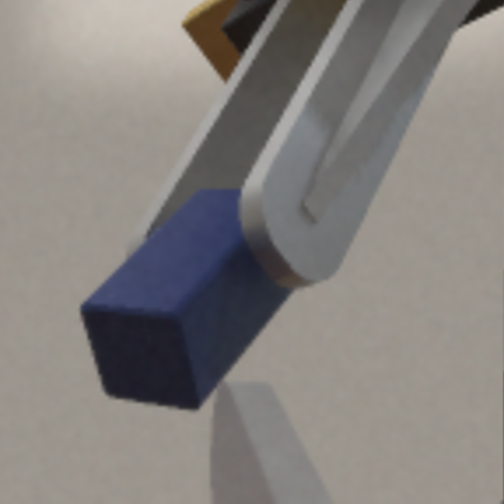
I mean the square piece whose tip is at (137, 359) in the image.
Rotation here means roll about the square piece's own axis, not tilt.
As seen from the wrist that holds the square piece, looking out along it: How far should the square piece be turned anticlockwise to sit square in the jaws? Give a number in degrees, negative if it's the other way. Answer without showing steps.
-24
